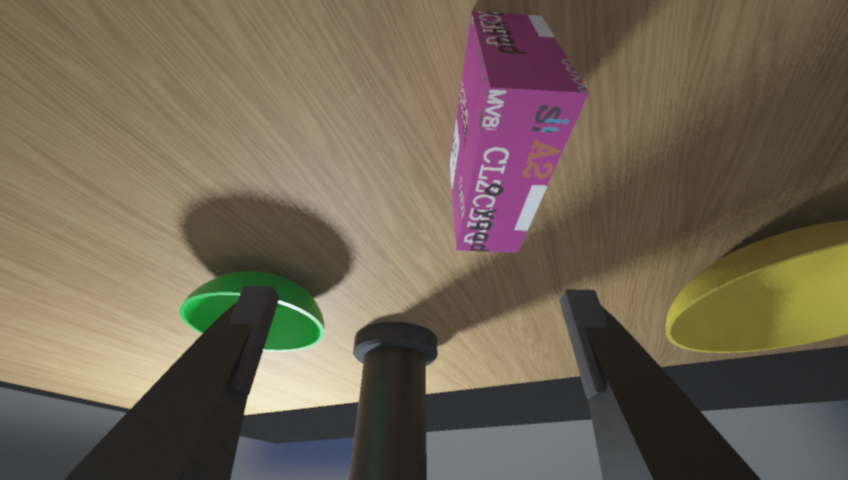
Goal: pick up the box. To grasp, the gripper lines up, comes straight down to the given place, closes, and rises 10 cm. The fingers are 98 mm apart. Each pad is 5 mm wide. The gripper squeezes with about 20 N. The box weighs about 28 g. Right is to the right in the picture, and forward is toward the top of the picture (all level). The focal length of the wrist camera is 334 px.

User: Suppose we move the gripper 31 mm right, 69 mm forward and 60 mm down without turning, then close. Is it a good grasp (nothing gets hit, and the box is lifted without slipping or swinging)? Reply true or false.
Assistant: false
